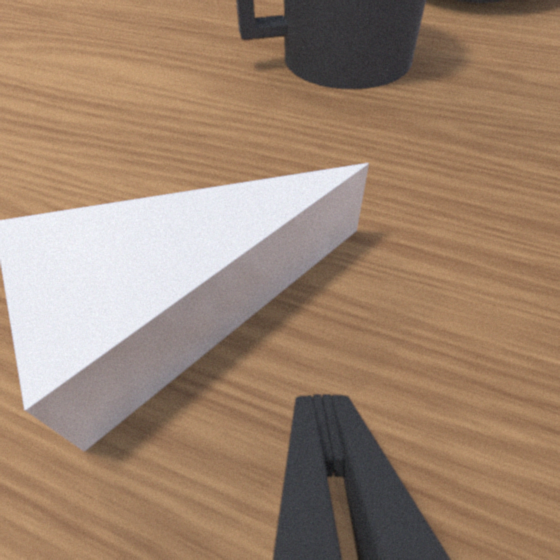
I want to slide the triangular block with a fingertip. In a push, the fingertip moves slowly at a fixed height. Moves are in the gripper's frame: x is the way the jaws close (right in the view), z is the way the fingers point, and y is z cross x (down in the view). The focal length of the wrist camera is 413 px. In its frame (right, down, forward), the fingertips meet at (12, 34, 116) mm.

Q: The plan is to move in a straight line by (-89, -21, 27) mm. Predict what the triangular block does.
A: It slides, and turns clockwise by about 40° (seen from above).

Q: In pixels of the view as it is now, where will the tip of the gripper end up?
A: (46, 307)
